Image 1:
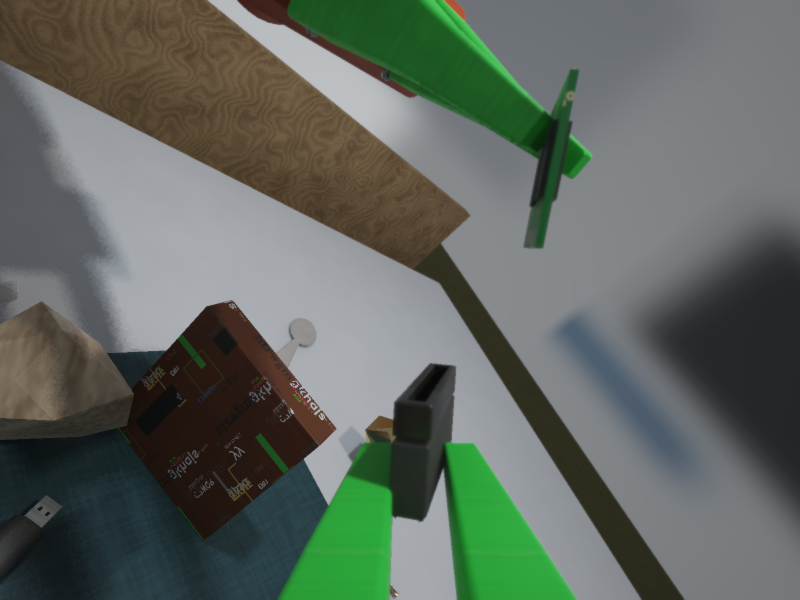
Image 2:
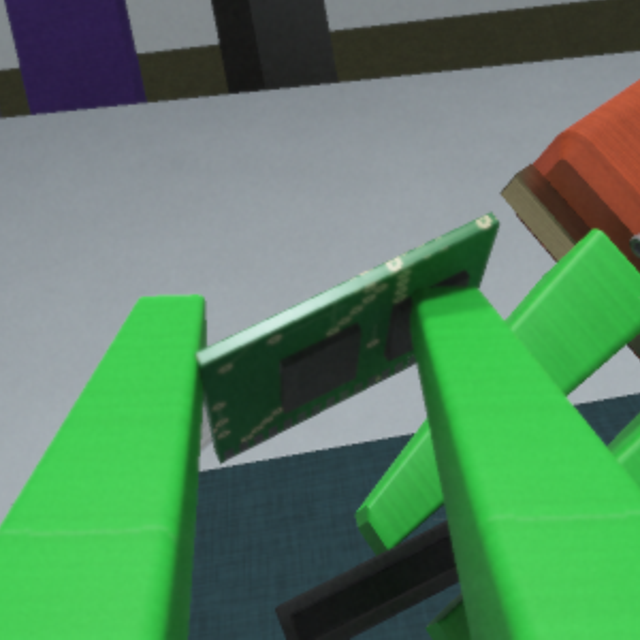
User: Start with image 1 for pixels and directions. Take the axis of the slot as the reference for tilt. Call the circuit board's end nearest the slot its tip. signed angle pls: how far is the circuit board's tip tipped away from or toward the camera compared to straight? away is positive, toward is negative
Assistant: +3°
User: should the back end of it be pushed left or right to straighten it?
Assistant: left
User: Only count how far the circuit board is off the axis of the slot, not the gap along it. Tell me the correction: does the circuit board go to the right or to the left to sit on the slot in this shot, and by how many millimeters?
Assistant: To the left, 21 millimeters
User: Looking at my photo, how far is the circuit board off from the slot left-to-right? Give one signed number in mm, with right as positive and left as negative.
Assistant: +21 mm
